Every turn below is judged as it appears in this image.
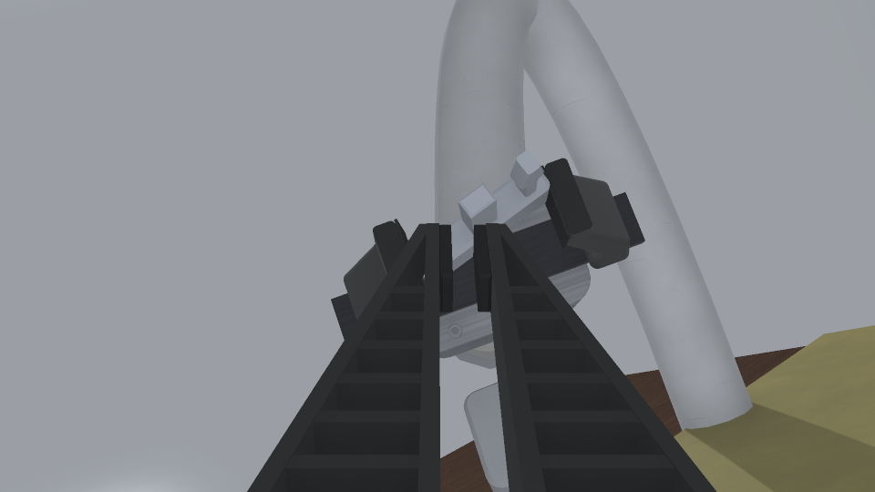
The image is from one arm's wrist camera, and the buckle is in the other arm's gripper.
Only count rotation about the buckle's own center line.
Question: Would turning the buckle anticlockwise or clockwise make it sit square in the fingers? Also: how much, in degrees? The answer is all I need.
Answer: Clockwise, 17 deg
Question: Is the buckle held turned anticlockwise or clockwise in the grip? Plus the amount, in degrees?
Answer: Anticlockwise, 17 deg
